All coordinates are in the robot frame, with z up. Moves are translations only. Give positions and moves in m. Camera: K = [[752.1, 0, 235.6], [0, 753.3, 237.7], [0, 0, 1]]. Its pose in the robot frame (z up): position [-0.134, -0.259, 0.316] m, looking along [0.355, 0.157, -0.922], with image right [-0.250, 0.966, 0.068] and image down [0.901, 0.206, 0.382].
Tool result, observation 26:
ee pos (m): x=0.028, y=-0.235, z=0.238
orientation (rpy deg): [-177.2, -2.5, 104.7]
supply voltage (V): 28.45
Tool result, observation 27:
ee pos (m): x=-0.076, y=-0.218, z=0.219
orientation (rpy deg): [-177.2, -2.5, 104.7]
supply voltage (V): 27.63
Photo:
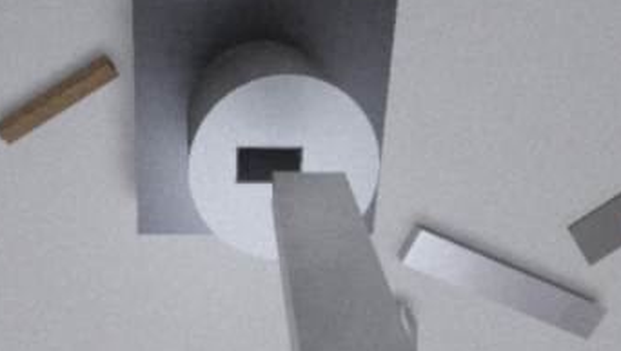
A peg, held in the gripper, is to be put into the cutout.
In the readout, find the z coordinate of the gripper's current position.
0.219 m
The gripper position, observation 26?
x=0.028, y=-0.235, z=0.238
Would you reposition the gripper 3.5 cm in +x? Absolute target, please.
x=-0.041, y=-0.218, z=0.219
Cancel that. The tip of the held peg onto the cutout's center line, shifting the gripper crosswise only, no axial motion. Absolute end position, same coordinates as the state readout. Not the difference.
x=-0.070, y=-0.222, z=0.219
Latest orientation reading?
[-177.2, -2.5, 104.7]
